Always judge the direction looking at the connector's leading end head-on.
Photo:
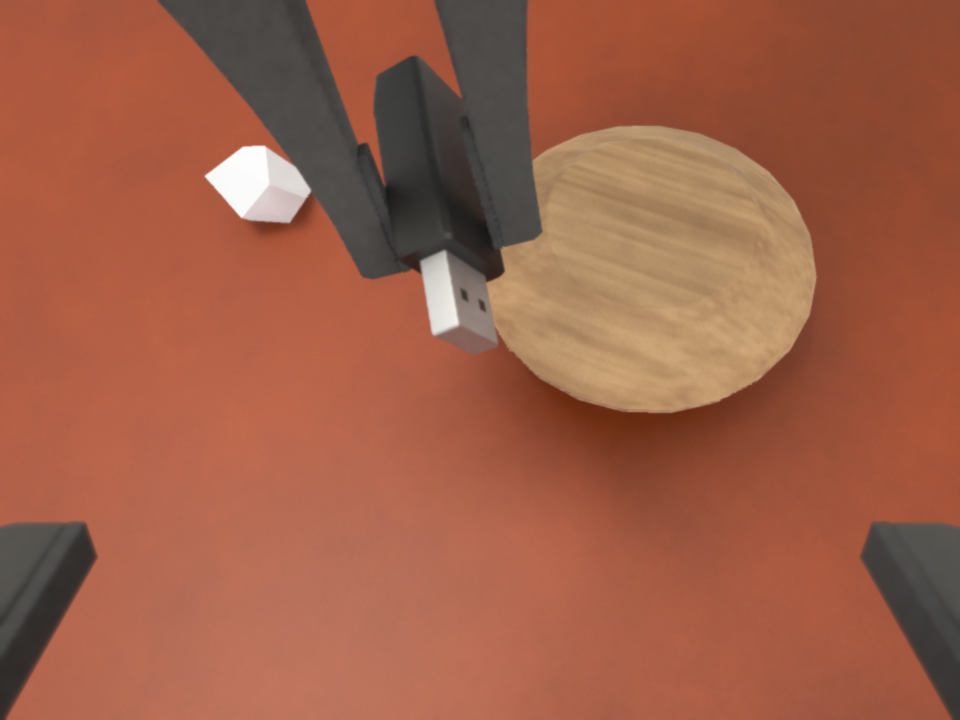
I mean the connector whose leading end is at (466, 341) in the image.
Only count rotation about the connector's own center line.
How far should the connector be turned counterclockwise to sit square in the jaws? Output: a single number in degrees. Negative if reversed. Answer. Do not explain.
-19

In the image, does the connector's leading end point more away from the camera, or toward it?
Toward
